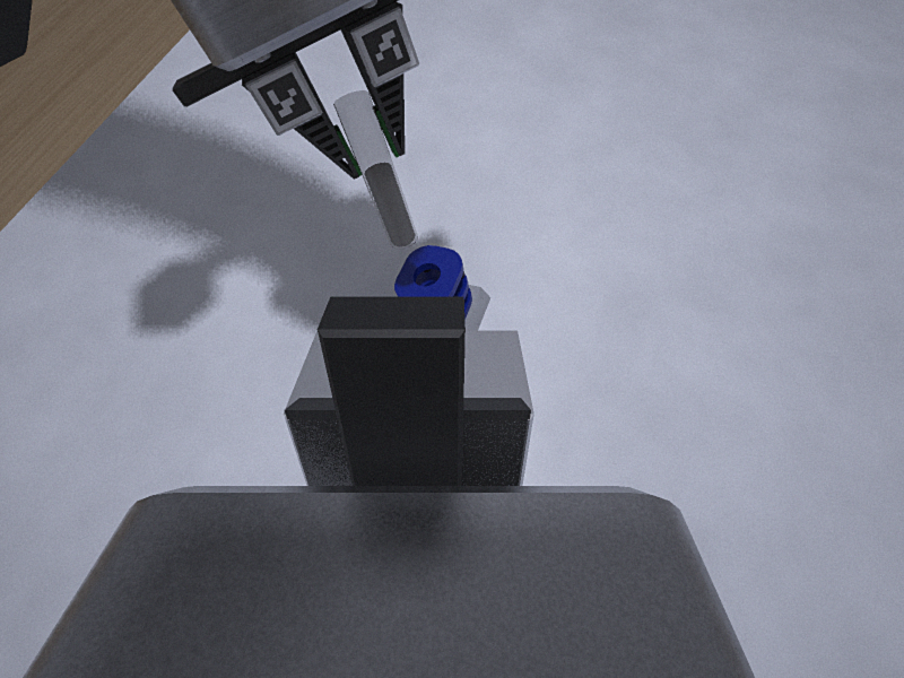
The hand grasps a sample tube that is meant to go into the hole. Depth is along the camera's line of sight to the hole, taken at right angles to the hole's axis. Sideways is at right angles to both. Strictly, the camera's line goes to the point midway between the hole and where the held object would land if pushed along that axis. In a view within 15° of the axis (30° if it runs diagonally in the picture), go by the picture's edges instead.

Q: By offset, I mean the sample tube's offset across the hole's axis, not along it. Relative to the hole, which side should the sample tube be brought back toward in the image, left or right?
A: Right
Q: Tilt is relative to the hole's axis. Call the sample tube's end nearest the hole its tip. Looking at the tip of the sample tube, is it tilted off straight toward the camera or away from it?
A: Toward
